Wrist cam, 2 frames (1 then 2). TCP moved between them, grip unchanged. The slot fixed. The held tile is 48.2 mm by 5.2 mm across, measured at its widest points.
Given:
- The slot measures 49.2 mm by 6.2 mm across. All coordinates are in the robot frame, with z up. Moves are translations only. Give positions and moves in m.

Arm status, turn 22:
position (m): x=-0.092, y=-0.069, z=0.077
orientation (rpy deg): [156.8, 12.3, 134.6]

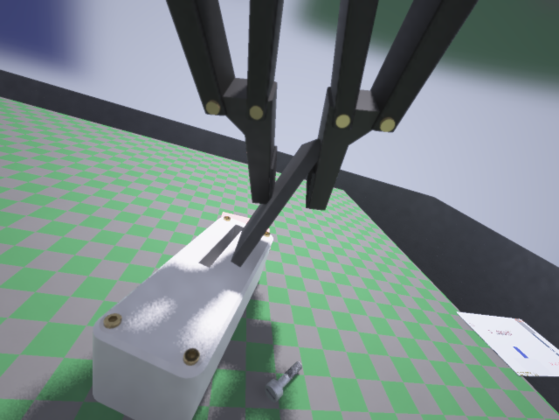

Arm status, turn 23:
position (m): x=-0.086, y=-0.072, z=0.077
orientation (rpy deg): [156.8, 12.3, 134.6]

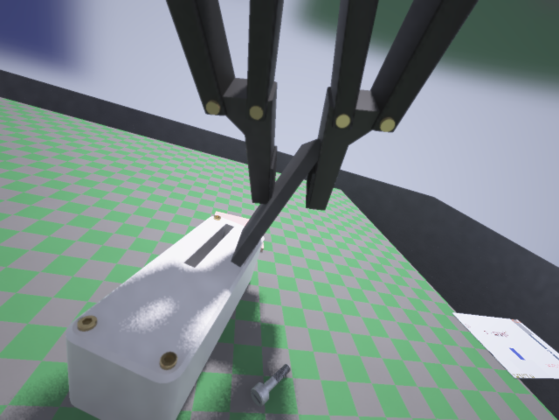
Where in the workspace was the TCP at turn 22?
x=-0.092, y=-0.069, z=0.077
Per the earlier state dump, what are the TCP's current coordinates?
x=-0.086, y=-0.072, z=0.077
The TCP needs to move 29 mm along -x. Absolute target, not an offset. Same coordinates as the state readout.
x=-0.115, y=-0.072, z=0.077
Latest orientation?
[156.8, 12.3, 134.6]
